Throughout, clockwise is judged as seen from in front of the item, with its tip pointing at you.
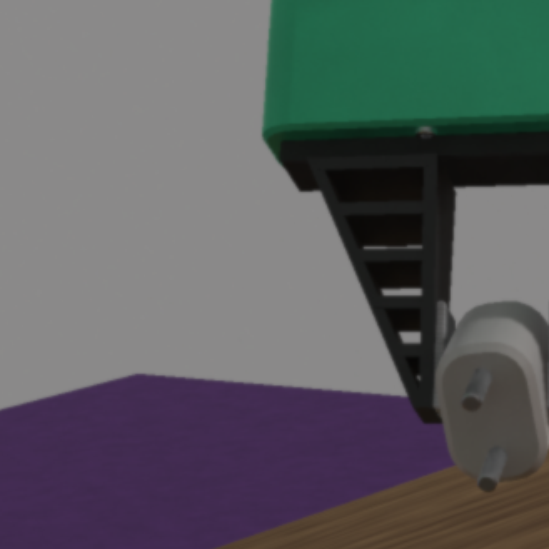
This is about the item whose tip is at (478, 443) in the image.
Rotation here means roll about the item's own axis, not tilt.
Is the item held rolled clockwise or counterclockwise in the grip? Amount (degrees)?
counterclockwise, 6°

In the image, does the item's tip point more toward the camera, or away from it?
toward
